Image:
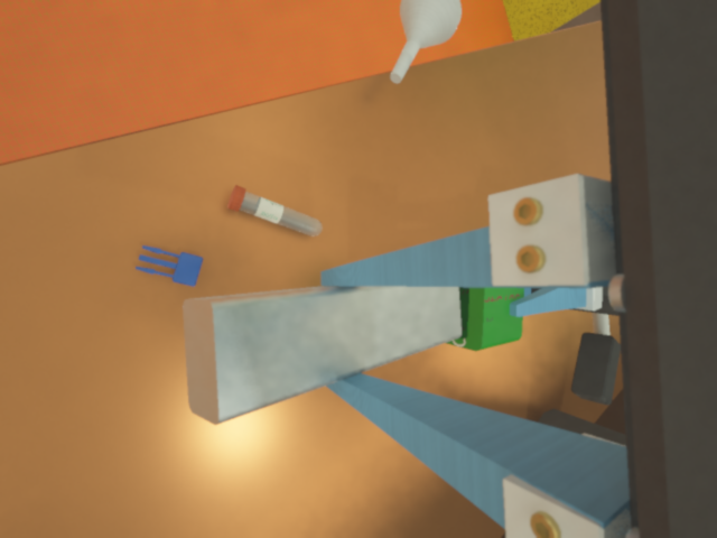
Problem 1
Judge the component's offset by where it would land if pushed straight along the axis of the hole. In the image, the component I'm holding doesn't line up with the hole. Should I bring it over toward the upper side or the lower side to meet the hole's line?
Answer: lower
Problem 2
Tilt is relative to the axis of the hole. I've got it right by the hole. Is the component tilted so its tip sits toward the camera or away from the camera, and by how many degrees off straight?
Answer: Tip away from the camera, 8°
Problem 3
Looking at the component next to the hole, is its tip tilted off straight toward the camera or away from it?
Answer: Its tip is tilted off away from the camera.
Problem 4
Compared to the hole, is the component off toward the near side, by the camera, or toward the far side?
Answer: Toward the near side, 21.0 mm.
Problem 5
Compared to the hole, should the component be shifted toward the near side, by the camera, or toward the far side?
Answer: Toward the far side, 21.0 mm.
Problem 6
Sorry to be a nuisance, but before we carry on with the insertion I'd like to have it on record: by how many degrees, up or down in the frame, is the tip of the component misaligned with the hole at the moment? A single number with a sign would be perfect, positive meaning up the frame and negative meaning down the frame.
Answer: +3°
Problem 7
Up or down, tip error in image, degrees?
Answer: Up 3°
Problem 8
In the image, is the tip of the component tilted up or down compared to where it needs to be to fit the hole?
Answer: up
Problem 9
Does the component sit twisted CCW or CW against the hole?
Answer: It sits twisted 6° CCW.
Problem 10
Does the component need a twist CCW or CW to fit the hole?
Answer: It needs a 6° twist CW.
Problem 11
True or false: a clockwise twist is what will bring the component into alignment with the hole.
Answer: True
